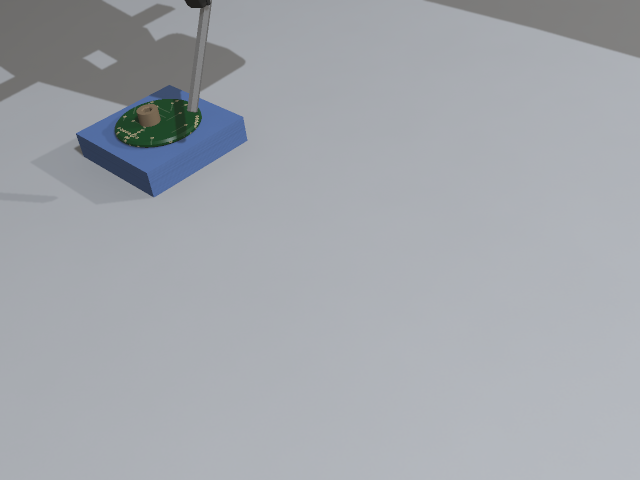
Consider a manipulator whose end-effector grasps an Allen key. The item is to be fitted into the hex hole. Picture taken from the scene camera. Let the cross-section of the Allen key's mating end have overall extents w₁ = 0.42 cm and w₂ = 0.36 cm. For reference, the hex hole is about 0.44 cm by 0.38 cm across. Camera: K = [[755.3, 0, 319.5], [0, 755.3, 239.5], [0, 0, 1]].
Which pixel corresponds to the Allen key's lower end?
(192, 111)

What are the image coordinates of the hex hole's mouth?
(147, 109)

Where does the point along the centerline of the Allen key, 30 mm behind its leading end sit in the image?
(202, 33)

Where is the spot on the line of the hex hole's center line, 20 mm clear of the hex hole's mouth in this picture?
(135, 67)

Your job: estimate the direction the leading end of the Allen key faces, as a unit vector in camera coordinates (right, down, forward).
[-0.17, 0.96, 0.22]

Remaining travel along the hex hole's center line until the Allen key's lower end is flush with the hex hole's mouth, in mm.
12.4 mm

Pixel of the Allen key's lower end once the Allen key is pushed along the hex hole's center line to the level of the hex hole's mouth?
(198, 138)

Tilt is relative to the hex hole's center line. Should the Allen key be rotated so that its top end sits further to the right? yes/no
no

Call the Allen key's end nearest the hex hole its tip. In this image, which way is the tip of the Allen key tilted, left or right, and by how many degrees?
Left, 21 degrees

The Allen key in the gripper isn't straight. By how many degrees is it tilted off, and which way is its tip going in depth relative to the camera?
23°, tip toward the camera

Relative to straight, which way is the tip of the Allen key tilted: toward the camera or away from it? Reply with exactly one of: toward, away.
toward

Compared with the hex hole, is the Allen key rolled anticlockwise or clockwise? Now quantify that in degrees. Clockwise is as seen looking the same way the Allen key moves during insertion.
Can't tell exactly from this view: somewhere between 31° clockwise and 13° anticlockwise. A closer look or another angle would help.

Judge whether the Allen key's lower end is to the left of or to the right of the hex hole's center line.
right

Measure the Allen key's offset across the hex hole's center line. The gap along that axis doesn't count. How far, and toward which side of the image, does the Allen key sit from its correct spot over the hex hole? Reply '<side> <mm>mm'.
right 17.6mm

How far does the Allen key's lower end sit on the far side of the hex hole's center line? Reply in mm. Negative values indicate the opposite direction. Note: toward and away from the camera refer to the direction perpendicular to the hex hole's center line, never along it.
-33.6

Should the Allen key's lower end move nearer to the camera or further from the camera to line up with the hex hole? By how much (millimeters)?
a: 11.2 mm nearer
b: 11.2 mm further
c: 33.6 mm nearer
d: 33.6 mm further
d
